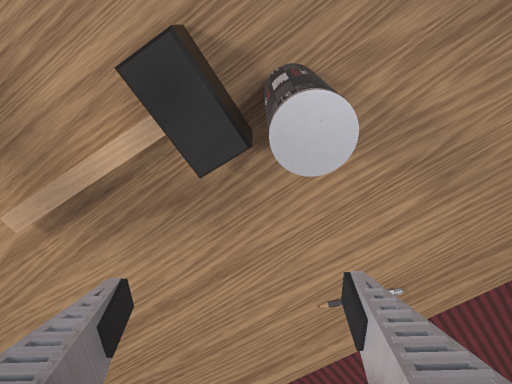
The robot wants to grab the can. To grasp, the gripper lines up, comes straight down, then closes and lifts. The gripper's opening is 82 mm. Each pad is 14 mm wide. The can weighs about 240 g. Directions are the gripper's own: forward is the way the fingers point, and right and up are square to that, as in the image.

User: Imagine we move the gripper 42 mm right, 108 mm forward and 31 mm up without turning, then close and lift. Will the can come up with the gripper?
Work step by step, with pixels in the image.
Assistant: Open fingertips: (243, 131) and (374, 126)
Their height above the table: 120 mm
Way in: clear.
The fingers overlap it by 14 mm from their tips.
Width at the pads: 52 mm
Once gripped, the pads press on it head-on.
Weight: about 240 g
Center of mass: (300, 109), 0 mm horizontally from the middle of where it's gripped
The pads can hold that.
Answer: Yes
